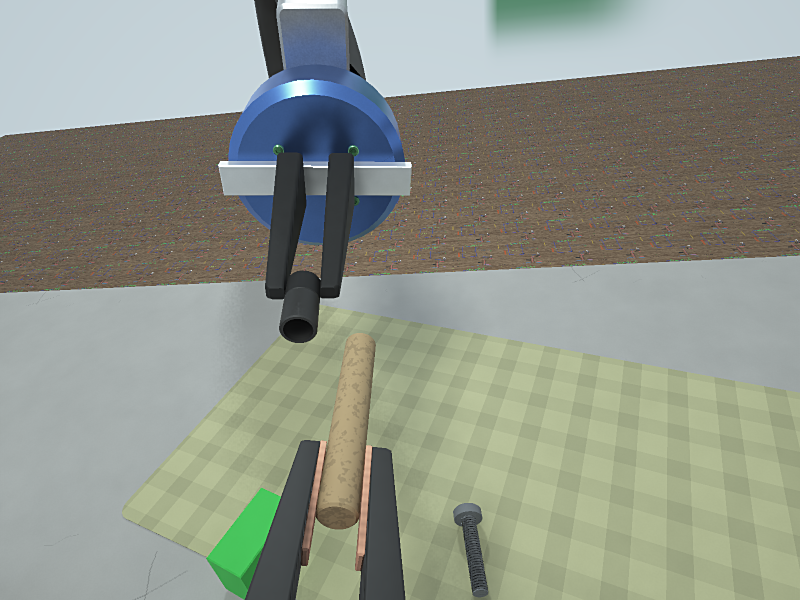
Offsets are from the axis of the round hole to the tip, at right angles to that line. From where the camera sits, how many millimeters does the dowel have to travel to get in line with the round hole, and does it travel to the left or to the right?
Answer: 19 mm, to the left
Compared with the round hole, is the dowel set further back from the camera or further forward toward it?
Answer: Further forward
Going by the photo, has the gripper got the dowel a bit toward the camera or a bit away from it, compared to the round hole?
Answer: A bit toward the camera, 3 mm.
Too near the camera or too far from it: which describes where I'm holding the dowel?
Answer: Too near the camera.
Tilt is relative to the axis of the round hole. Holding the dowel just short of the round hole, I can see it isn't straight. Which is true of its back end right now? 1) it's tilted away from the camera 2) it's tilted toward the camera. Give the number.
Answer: 2
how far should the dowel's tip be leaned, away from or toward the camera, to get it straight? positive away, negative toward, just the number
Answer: -4°
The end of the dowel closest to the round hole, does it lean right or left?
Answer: It leans right.
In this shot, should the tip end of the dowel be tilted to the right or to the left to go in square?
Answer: It should be tilted to the left.
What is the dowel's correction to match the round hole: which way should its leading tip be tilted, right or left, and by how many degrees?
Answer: Left, 6 degrees
